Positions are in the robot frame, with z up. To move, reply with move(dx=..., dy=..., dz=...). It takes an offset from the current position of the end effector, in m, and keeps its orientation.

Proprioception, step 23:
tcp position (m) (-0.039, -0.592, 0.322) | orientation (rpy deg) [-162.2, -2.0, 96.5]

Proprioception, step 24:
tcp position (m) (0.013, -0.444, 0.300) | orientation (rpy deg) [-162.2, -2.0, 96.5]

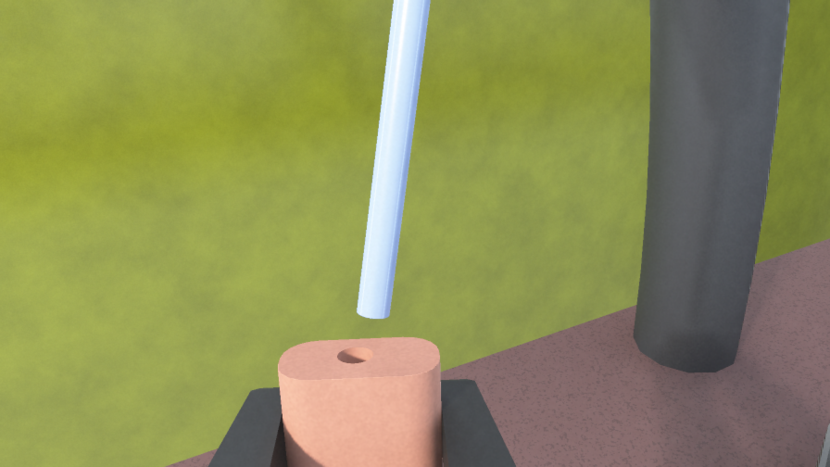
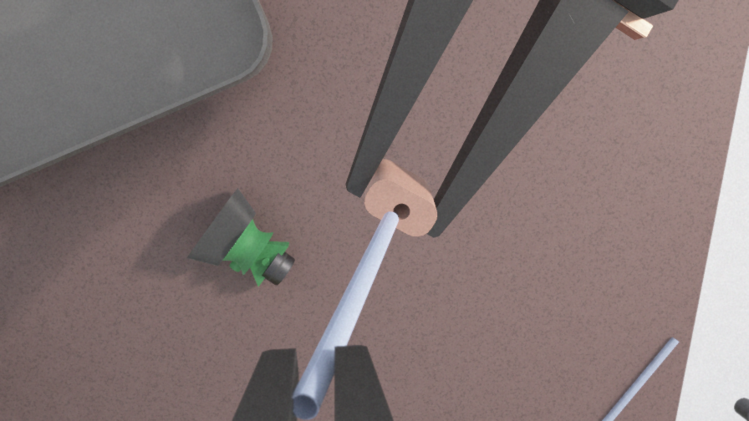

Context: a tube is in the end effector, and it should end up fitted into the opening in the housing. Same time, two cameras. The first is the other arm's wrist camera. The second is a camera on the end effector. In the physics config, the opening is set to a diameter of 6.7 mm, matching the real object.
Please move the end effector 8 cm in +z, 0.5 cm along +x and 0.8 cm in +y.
move(dx=0.005, dy=0.008, dz=0.080)

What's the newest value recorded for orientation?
[-162.2, -2.0, 96.5]
